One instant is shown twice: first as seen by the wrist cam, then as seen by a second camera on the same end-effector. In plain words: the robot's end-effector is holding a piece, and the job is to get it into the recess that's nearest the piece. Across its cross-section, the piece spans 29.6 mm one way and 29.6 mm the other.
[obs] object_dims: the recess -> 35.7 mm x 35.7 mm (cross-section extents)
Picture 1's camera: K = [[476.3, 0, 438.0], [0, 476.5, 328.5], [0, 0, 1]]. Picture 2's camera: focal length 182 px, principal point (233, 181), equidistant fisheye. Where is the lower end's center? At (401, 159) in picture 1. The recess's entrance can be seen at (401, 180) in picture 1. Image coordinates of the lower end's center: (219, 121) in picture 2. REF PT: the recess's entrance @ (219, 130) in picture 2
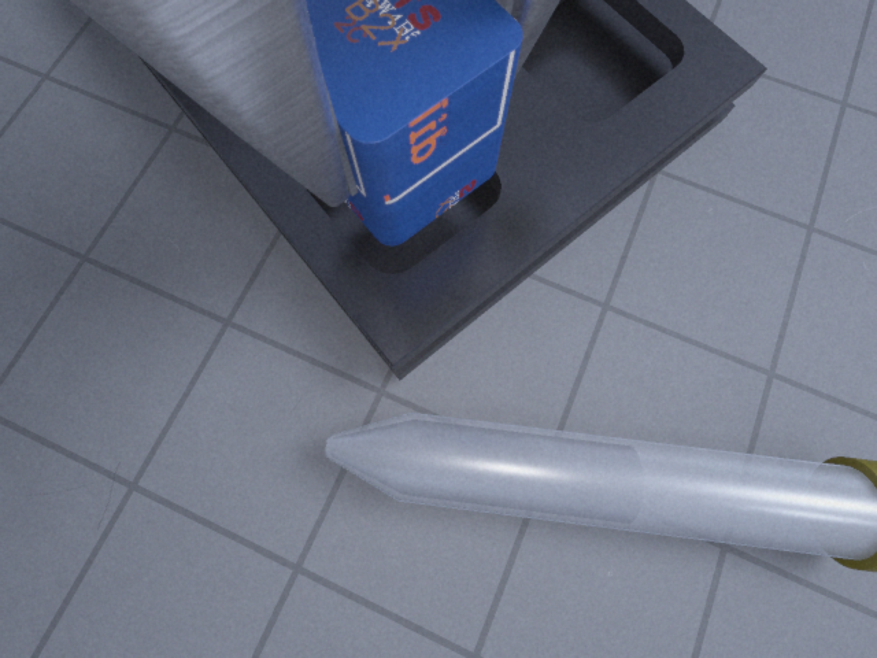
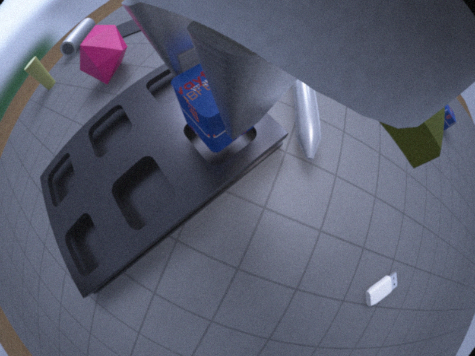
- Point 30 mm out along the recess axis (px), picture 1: (388, 78)
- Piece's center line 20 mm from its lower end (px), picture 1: (392, 86)
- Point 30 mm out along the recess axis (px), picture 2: (215, 98)
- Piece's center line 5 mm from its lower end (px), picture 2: (219, 116)
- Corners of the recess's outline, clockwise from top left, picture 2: (179, 128), (224, 98), (261, 134), (213, 170)
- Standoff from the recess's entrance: 9.0 mm
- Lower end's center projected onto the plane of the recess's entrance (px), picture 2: (220, 129)
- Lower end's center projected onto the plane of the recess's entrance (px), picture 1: (404, 183)
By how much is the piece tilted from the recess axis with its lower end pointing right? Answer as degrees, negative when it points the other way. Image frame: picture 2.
0
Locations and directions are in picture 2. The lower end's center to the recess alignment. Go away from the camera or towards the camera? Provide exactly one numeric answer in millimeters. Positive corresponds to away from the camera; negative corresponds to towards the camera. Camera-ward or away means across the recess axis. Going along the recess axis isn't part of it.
-0.6
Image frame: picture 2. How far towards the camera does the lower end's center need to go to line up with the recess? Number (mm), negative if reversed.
0.6
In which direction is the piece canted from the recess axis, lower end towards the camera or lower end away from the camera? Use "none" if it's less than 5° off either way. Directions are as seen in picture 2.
none
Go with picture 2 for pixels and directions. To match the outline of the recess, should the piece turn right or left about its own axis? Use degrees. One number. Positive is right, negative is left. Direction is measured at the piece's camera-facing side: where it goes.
0
